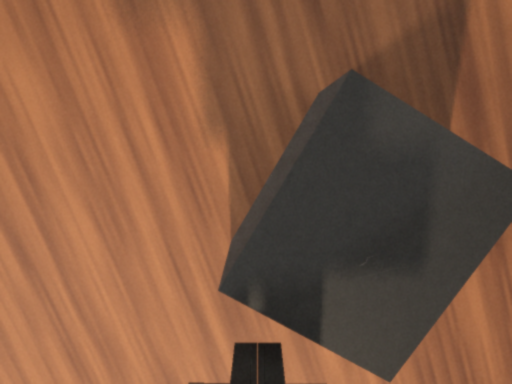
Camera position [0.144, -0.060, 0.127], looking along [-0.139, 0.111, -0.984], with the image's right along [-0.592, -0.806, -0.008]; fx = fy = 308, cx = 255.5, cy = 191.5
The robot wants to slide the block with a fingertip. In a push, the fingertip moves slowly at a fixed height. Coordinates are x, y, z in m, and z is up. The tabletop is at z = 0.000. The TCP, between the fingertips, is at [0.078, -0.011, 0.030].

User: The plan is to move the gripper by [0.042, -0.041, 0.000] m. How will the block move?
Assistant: It slides, and turns clockwise by about 30° (seen from above).
